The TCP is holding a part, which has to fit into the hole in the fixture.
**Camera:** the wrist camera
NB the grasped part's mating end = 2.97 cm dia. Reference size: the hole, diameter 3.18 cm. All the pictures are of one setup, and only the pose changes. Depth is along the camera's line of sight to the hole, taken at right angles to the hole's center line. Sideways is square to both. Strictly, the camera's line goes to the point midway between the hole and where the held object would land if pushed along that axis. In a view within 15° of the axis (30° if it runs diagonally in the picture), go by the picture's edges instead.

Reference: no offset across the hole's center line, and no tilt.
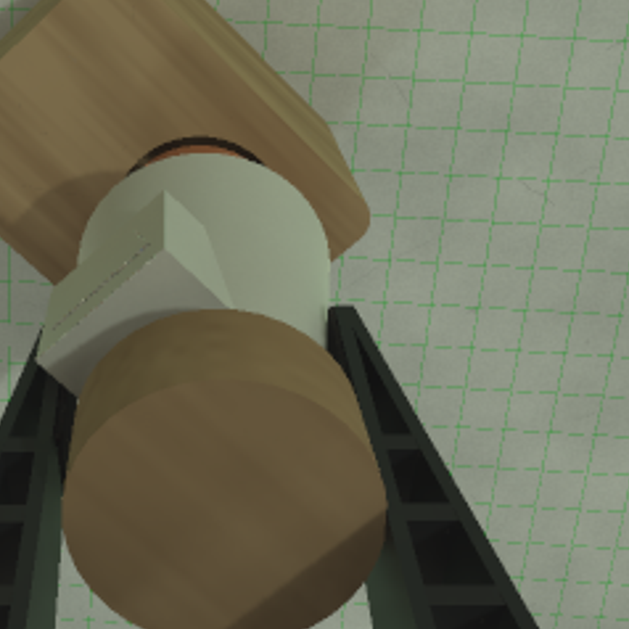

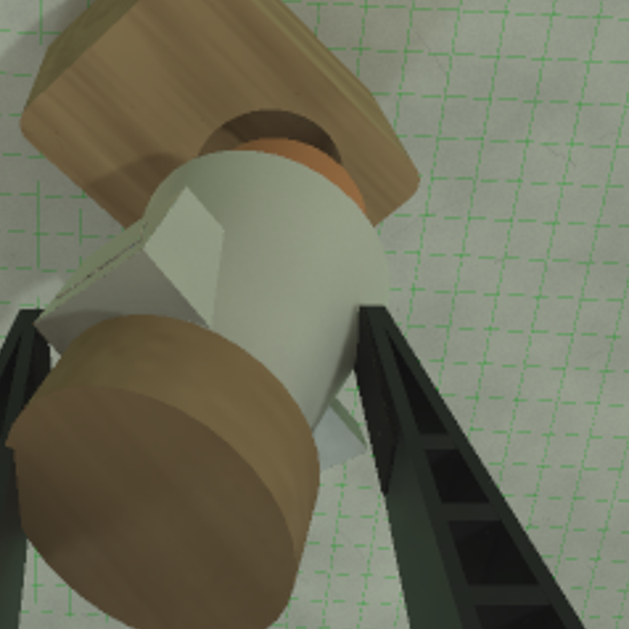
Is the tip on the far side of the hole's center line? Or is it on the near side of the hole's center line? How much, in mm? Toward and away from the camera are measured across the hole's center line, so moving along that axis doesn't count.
6.3 mm to the near side
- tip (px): [286, 208]
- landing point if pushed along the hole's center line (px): [270, 150]

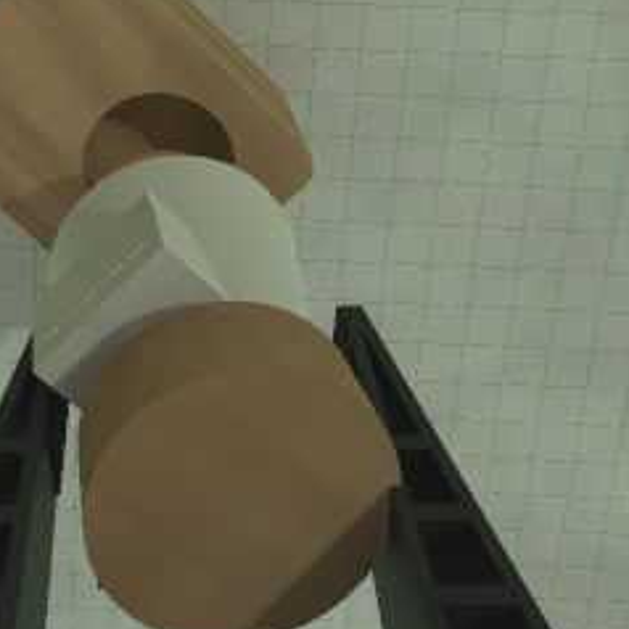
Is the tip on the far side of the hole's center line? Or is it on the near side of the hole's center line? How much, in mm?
3.8 mm to the far side
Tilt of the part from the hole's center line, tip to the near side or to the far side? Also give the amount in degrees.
0°
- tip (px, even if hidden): [158, 222]
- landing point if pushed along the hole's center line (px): [159, 183]

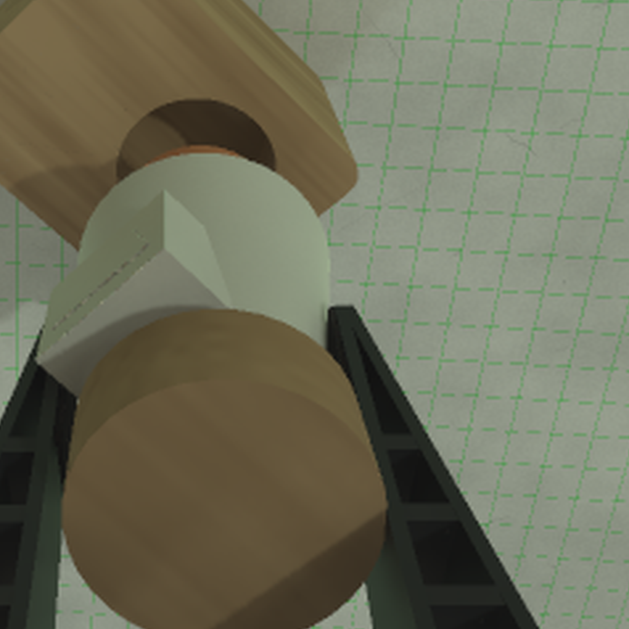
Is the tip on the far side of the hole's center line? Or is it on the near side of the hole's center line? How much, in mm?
3.1 mm to the far side
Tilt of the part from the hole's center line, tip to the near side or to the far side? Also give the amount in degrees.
5° to the far side
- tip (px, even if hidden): [199, 215]
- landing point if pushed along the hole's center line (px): [197, 185]

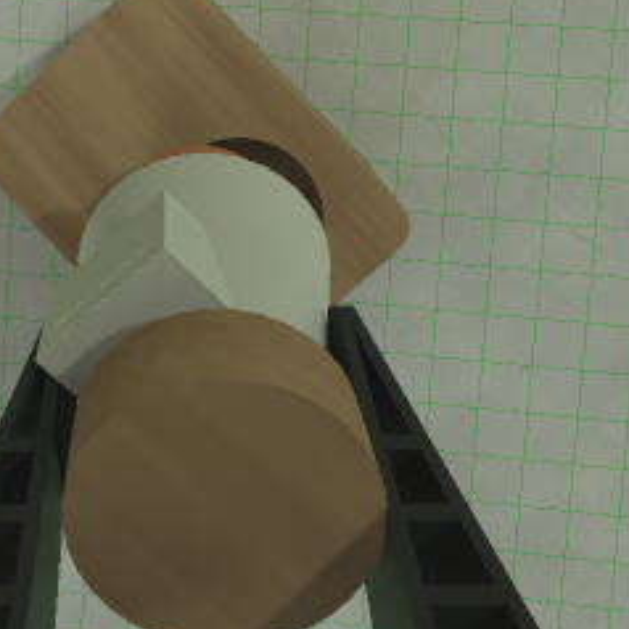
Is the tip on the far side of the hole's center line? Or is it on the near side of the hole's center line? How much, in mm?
2.1 mm to the near side
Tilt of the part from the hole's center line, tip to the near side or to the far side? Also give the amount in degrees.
11° to the near side
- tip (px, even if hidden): [199, 215]
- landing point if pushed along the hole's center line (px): [199, 208]

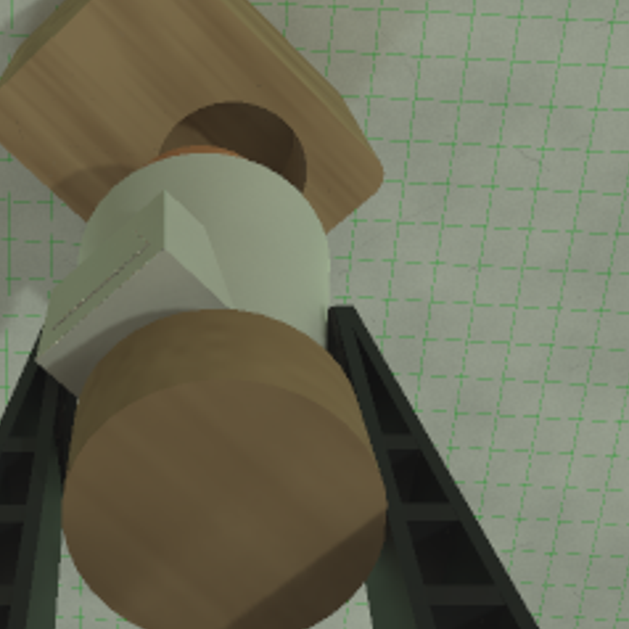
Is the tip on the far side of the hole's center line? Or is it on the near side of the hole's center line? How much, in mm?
1.8 mm to the near side
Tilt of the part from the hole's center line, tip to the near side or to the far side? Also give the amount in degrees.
0°
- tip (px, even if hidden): [199, 215]
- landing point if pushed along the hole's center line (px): [195, 169]

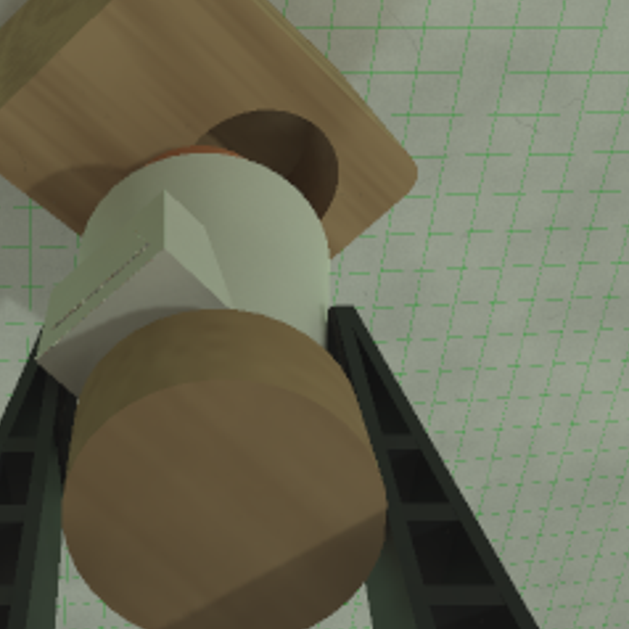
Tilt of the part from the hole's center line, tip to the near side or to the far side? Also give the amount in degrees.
9° to the far side
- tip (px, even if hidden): [199, 215]
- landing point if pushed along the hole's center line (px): [196, 207]

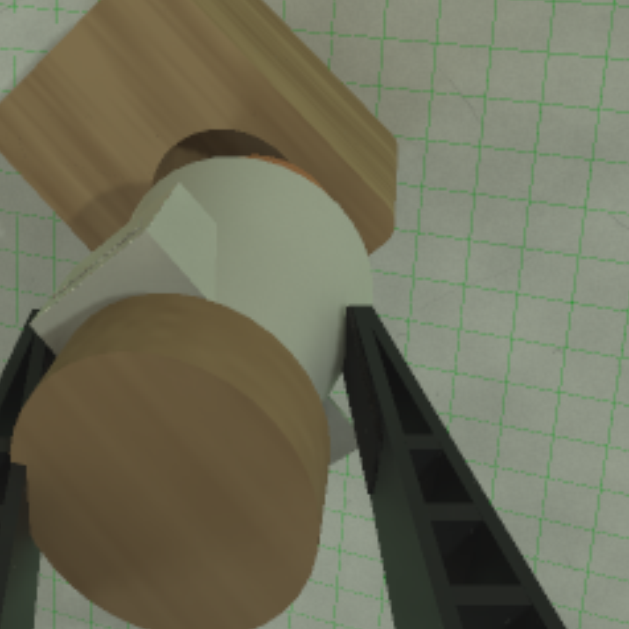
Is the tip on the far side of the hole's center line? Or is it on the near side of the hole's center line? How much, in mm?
3.4 mm to the near side
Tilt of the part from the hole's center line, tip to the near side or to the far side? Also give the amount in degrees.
0°
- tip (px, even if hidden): [261, 228]
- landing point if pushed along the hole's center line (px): [269, 208]
